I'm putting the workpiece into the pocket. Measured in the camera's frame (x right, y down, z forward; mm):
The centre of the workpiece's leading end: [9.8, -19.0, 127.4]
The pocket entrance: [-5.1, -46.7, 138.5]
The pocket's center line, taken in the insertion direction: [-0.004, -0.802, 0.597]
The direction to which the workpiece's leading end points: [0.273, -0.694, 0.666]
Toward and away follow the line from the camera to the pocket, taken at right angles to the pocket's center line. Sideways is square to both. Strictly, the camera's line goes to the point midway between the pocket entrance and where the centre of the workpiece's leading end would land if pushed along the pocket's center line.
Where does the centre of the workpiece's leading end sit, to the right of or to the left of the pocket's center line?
right

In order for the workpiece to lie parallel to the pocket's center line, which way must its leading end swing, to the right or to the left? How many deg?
left, 15.9 degrees

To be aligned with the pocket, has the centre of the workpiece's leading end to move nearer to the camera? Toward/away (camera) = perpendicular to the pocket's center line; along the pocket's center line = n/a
yes

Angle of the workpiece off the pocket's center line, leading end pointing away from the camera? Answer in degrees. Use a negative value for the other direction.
+7.7
